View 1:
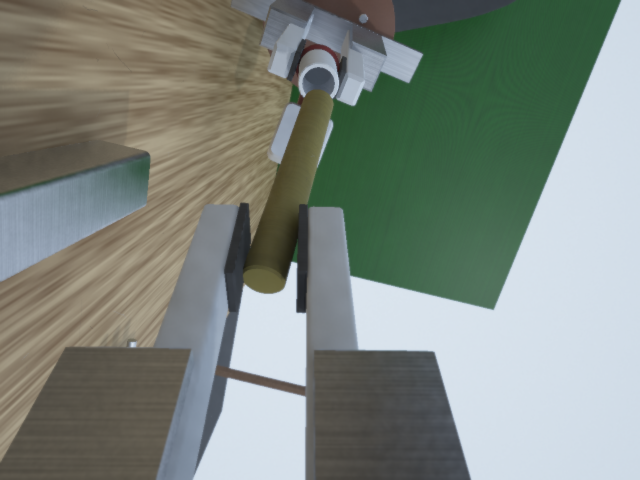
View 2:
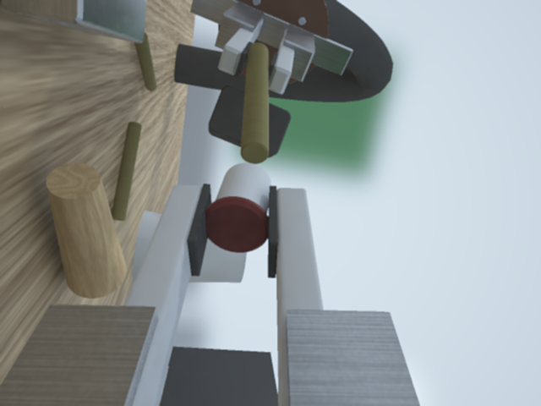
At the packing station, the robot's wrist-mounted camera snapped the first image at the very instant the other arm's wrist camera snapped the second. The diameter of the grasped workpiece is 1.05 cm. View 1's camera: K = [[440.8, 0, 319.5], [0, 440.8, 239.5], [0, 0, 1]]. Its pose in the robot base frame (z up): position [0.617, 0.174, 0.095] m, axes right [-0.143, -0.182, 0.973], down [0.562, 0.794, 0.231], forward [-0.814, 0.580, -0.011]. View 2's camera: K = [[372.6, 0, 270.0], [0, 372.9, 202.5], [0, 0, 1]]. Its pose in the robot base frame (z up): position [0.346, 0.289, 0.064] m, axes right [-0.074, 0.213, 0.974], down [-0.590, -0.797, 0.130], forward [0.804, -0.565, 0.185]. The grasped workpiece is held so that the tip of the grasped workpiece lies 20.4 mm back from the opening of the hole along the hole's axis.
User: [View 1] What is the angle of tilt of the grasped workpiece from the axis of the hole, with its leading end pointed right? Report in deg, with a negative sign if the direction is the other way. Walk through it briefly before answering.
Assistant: Leading end at (318, 102)
50 mm back along its center line: (288, 198)
If it were straight, that would be at (321, 169)
The difference has a component of 35.9 px left
At about 3.82 px/mm, that's 35.9 / 3.82 = 9.4 mm
Its tail end leans asin(9.4 / 50) = 11° that way, so its leading end points right
=> 11
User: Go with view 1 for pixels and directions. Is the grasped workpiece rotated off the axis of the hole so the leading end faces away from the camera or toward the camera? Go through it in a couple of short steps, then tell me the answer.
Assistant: Leading end at (318, 102)
50 mm back along its center line: (288, 198)
If it were straight, that would be at (321, 169)
The difference has a component of 30.5 px away from the camera
At about 3.36 px/mm, that's 30.5 / 3.36 = 9.1 mm
Its tail end leans asin(9.1 / 50) = 10° that way, so its leading end points toward the camera
=> Toward
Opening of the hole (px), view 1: (318, 84)
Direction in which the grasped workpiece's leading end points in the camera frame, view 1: [0.16, -0.73, 0.67]
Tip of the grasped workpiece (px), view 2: (254, 154)
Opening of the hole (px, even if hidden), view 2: (247, 183)
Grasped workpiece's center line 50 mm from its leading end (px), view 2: (257, 81)
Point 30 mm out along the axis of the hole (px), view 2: (258, 143)
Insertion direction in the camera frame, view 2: [-0.09, 0.56, -0.82]
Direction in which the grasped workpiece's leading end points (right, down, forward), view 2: [0.01, 0.75, -0.66]
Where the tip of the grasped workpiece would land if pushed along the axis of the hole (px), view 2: (246, 183)
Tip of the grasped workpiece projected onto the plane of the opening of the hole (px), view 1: (317, 84)
